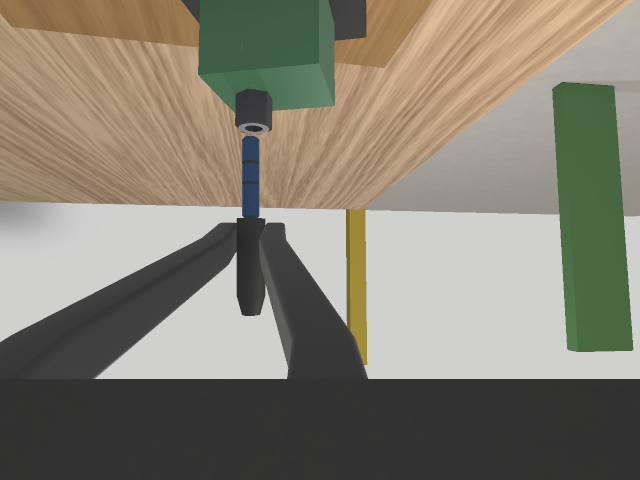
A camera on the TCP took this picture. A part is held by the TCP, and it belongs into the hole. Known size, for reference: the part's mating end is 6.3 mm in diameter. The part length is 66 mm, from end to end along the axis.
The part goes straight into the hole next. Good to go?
No. Tilt the part's back end 7° toward the camera, pivoting on its leading end. Shift the part 1 mm right and 8 mm away from the camera. Then slide it straight in.
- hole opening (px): (253,128)
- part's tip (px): (250,137)
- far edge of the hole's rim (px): (253,131)
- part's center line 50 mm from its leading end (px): (251,272)
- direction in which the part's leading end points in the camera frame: [0.00, -1.00, -0.02]
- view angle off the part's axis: 78°
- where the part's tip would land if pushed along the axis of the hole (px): (250,120)
